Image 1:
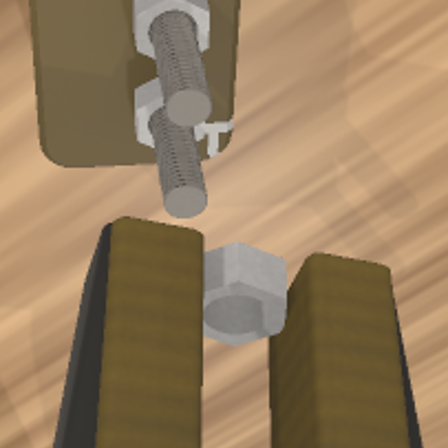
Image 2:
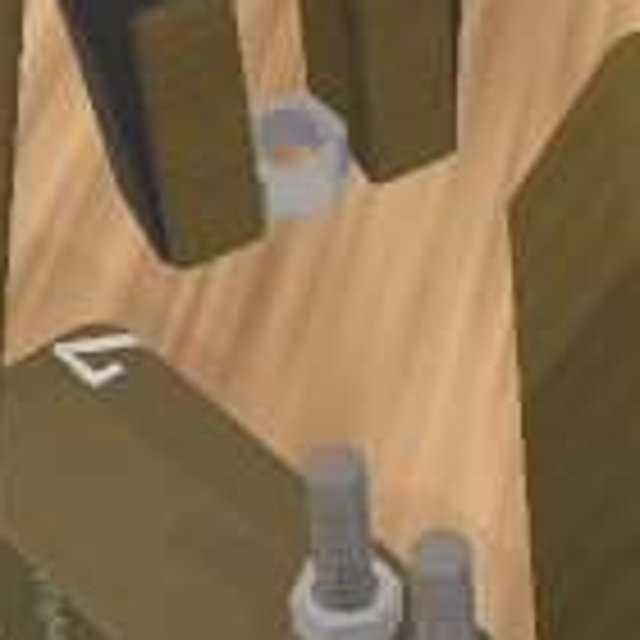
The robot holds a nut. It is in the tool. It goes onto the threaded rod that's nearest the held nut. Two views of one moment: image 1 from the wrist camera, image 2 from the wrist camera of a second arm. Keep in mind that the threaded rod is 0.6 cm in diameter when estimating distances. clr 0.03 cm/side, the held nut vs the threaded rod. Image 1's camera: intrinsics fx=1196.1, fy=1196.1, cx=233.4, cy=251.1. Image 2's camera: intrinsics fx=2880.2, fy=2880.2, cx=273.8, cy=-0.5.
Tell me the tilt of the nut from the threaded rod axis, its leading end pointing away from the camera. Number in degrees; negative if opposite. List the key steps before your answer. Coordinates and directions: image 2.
Leading end at [291, 173]
10 mm back along its center line: [282, 101]
If it were straight, that would be at [283, 84]
The difference has a component of 14.2 px toward the camera
At about 7.01 px/mm, that's 14.2 / 7.01 = 2.0 mm
Its tail end leans asin(2.0 / 10) = 12° that way, so its leading end points away from the camera
So: 12
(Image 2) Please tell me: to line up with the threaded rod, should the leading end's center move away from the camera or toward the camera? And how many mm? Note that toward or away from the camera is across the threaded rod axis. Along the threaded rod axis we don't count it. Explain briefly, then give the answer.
Image 2: leading end at [291, 173], threaded rod at [334, 462]
Image 1: leading end at [236, 273], threaded rod at [189, 109]
Let g be the gap along the axis, d the offset away from image 2's camera, and s the offset to the right in image 2
s ≈ -1.7 mm
In image 2 it looks 25.7 mm out along the axis: 0.71 g + 0.71 d = 25.7
In image 1 it looks 17.0 mm out along the axis: 0.6 g - 0.55 d + 0.58 s = 17.0
Solving: g = 33.0 mm, d = 3.2 mm
So: Toward, 3.2 mm
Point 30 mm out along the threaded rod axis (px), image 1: [224, 280]
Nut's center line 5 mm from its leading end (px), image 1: [236, 314]
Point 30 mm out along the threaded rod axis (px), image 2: [314, 221]
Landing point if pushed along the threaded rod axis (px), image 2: [314, 439]
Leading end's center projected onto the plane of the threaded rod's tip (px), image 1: [194, 83]
